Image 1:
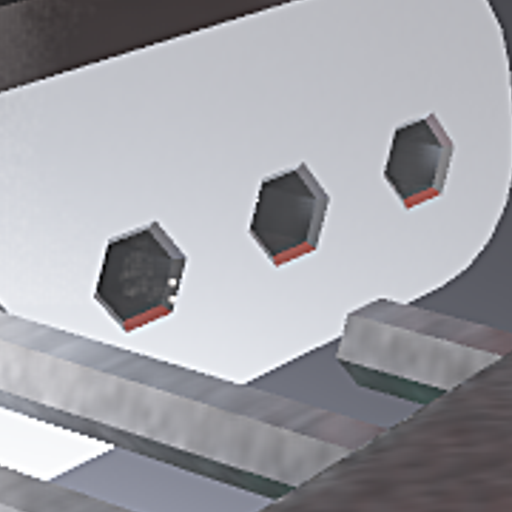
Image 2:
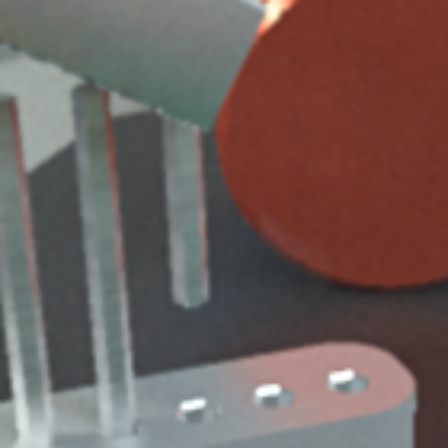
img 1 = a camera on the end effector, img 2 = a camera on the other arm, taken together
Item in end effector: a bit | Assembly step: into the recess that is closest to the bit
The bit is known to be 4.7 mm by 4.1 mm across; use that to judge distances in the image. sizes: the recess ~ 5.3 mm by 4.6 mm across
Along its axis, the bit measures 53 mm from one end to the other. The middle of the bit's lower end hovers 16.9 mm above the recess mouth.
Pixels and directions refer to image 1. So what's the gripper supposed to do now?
It's lined up and straight, so slide it straight in.
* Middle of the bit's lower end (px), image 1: (365, 340)
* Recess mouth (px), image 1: (141, 276)
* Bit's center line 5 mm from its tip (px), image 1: (437, 360)
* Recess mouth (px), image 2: (198, 411)
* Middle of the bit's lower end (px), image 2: (191, 299)
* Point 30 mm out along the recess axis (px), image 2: (186, 206)
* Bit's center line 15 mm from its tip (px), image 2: (185, 192)
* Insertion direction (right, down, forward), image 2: [0.04, 0.90, 0.44]
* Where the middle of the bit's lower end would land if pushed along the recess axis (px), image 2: (197, 412)
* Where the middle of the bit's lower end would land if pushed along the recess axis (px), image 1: (140, 277)
